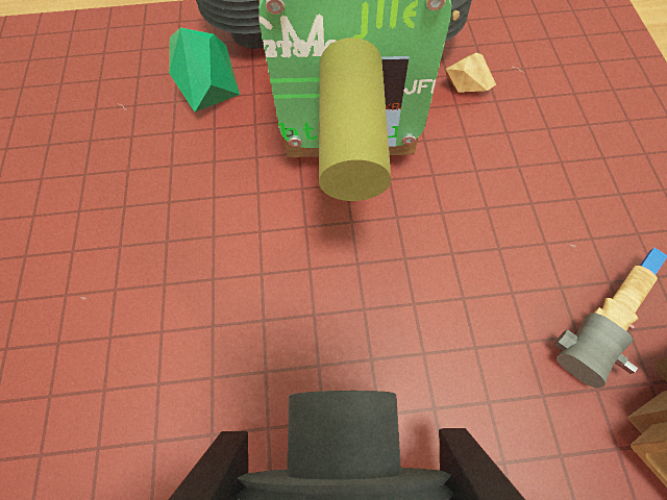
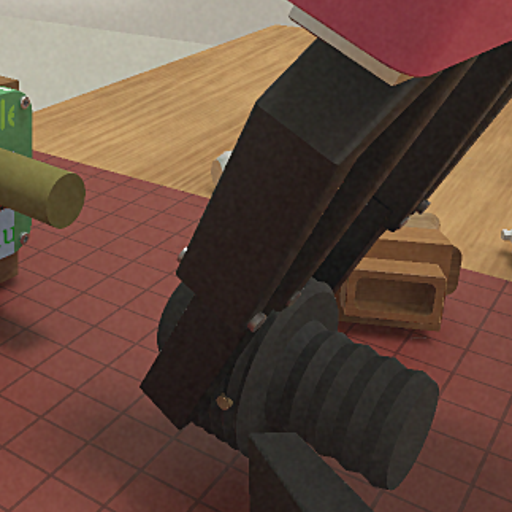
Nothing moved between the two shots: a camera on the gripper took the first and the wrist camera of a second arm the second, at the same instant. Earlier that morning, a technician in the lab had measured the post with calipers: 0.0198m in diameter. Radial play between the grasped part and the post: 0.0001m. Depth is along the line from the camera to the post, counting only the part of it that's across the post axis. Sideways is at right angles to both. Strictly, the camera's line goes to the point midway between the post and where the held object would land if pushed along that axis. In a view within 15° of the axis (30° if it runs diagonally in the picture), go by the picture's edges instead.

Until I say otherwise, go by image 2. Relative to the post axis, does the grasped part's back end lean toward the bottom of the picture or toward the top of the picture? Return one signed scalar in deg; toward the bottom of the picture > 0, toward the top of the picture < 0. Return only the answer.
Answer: 4
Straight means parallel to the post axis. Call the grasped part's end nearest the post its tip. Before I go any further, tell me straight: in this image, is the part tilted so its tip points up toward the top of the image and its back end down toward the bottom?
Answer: Yes
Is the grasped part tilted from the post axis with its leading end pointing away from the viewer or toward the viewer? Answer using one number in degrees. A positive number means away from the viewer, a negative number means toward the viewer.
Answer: -2
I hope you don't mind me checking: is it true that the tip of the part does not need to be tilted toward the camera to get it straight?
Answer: Yes
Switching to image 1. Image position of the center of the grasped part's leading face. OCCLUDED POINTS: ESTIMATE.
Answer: x=342, y=394
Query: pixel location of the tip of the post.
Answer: x=354, y=181
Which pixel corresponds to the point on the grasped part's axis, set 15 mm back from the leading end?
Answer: x=343, y=457
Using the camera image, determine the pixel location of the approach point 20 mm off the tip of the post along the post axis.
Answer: x=357, y=247
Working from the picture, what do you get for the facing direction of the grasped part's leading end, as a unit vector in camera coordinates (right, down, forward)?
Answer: [-0.01, -0.93, 0.37]
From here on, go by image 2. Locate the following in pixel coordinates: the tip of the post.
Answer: x=66, y=200
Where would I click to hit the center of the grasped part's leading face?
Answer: x=184, y=315
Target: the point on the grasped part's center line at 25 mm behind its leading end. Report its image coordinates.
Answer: x=258, y=353
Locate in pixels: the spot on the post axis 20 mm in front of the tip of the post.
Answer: x=111, y=217
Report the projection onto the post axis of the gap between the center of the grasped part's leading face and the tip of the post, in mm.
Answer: 53.3
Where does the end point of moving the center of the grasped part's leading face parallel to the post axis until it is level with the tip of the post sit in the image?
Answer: x=56, y=257
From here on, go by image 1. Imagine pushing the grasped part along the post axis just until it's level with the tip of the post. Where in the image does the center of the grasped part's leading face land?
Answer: x=339, y=218
